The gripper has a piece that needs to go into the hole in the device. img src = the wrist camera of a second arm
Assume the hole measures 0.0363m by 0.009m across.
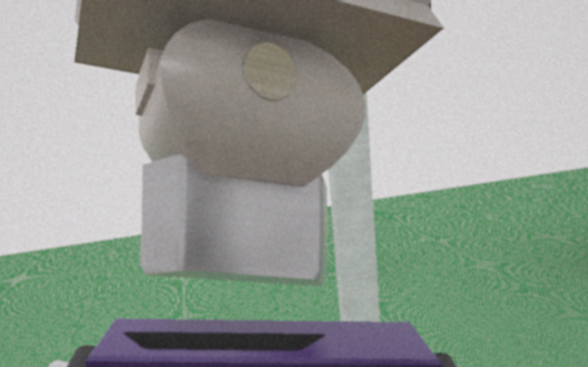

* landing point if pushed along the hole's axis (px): (245, 328)
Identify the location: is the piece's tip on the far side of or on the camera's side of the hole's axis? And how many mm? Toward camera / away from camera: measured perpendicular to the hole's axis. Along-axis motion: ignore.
far side, 6.7 mm
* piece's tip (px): (245, 278)
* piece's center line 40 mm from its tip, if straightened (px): (246, 24)
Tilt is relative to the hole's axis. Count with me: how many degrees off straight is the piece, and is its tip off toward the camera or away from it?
23 degrees, toward the camera.
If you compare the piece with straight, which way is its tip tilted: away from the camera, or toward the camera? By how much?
Toward the camera, 23 degrees
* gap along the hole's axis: 9.5 mm
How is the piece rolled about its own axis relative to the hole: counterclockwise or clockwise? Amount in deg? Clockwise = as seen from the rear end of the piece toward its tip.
counterclockwise, 20°
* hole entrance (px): (223, 341)
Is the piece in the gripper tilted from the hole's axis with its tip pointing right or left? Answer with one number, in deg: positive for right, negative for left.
-1
